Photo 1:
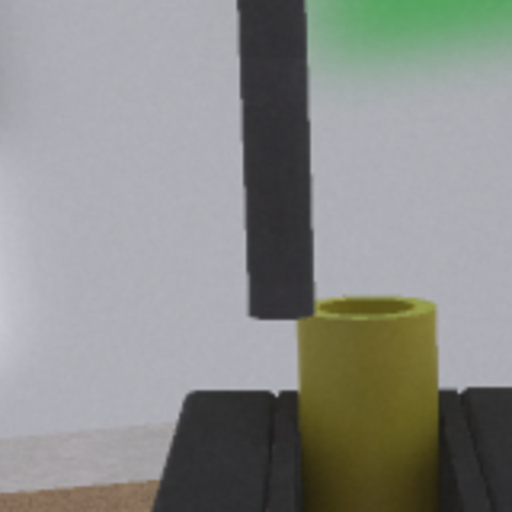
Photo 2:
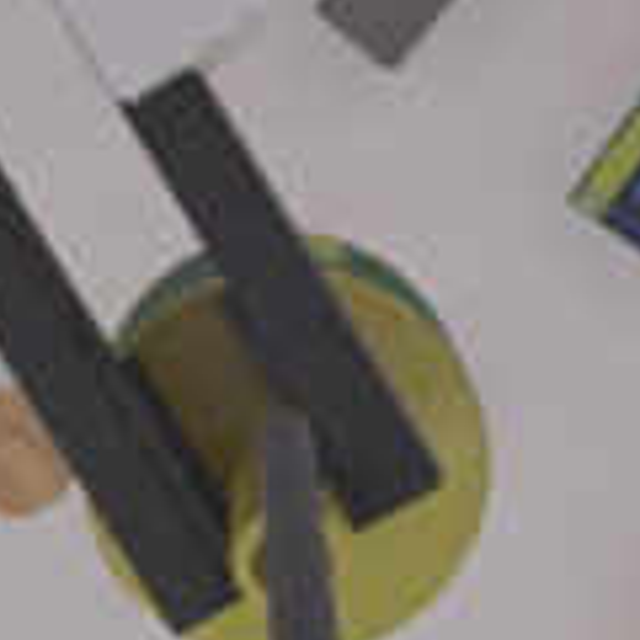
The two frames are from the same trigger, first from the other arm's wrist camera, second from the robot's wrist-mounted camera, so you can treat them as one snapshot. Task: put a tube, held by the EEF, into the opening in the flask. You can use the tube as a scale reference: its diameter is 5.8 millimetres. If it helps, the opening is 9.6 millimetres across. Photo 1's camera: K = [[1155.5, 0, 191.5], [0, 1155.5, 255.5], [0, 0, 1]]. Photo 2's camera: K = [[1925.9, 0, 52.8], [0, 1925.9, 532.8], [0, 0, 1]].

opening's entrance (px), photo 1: (365, 306)
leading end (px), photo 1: (281, 314)
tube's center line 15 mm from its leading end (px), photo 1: (276, 141)
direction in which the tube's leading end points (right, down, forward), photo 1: [0.04, 0.99, 0.12]
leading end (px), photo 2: (283, 432)
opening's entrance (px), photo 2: (292, 563)
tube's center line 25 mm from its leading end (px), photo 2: (290, 496)
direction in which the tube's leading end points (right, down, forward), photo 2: [0.09, -0.31, 0.95]
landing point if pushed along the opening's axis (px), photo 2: (283, 427)
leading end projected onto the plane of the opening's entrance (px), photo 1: (282, 336)
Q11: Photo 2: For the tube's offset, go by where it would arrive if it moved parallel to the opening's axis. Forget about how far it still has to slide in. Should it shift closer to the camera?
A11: No
